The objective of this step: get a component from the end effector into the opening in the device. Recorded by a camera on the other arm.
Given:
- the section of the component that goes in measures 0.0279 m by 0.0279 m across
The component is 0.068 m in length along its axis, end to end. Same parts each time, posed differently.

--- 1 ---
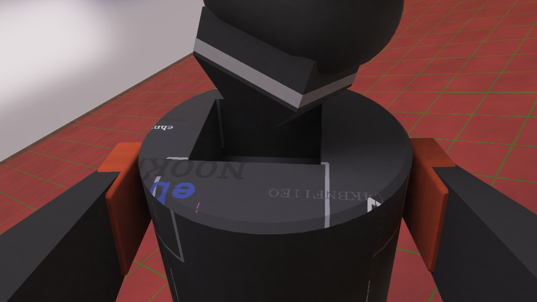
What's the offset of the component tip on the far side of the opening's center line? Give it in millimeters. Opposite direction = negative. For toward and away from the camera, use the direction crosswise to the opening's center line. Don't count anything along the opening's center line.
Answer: 2
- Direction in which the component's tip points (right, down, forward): [-0.28, 0.82, 0.51]

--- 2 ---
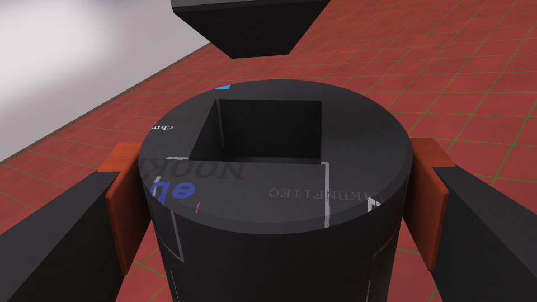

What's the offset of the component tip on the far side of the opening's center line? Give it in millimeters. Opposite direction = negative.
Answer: -2
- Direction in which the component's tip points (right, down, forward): [0.09, 0.87, 0.49]
